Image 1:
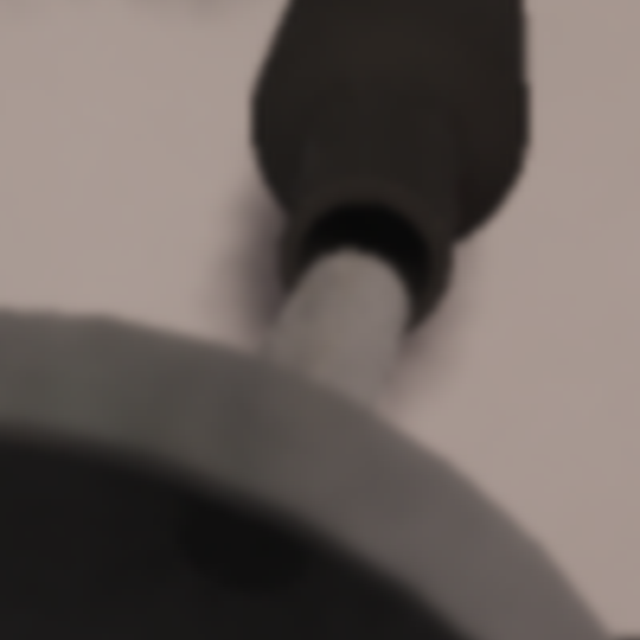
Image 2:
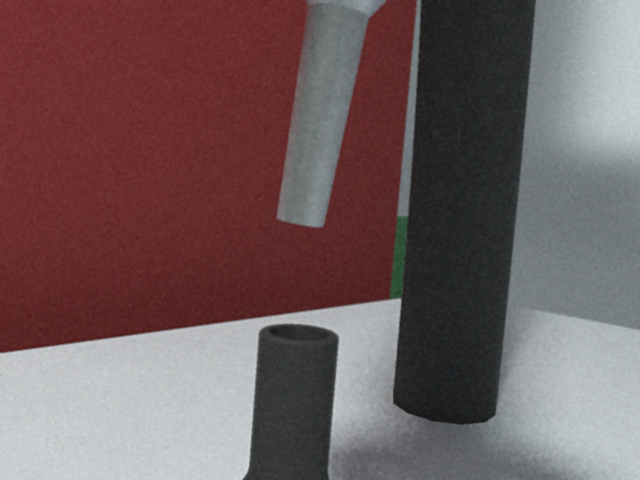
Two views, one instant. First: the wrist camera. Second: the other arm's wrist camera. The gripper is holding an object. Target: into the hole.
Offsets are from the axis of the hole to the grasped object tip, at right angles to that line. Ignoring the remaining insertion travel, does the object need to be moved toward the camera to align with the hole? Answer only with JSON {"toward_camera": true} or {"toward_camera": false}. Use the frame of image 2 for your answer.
{"toward_camera": false}
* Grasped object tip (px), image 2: x=300, y=222
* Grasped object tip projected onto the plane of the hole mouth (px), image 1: x=369, y=211
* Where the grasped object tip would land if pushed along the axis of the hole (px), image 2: x=291, y=337
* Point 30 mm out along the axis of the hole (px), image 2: x=311, y=176
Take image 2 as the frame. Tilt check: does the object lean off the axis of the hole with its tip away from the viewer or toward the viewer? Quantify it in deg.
2° away
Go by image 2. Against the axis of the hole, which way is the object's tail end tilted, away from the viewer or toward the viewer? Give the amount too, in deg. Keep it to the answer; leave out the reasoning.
2° toward
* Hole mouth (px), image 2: x=299, y=332
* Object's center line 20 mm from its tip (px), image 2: x=320, y=112
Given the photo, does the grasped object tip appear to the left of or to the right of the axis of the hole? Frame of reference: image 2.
Left
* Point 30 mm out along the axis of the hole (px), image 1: x=338, y=408
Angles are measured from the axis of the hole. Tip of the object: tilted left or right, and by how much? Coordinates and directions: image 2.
Left by 6°
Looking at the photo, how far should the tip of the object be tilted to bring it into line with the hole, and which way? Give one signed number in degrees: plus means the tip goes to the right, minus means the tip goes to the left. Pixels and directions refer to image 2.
6°
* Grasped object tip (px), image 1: x=352, y=305
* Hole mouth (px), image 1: x=364, y=263
